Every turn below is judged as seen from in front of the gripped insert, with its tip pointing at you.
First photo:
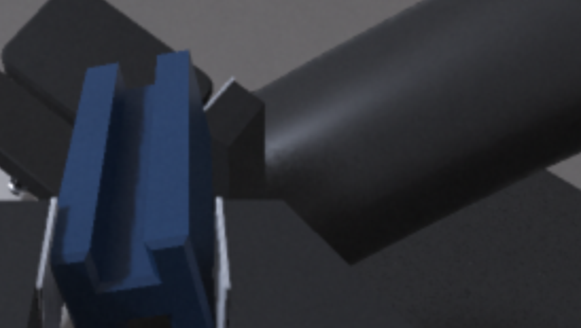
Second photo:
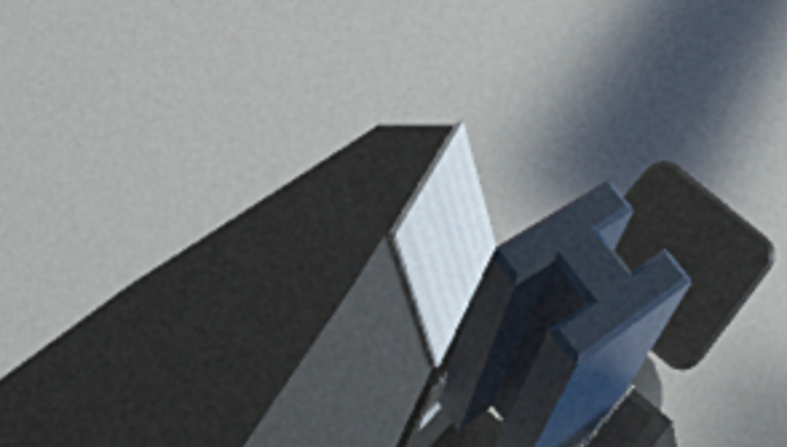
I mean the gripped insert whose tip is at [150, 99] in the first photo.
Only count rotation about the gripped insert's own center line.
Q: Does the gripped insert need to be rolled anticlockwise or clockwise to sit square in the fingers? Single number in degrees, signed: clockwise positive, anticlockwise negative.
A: -13
